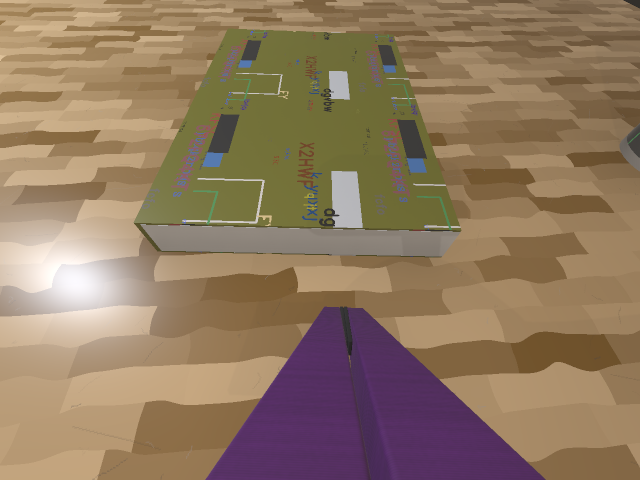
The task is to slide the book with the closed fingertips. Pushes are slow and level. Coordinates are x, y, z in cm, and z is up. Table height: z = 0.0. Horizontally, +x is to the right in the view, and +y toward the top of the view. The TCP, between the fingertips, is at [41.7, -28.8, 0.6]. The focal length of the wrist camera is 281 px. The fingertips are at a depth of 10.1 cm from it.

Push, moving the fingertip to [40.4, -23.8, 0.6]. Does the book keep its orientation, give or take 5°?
Yes.
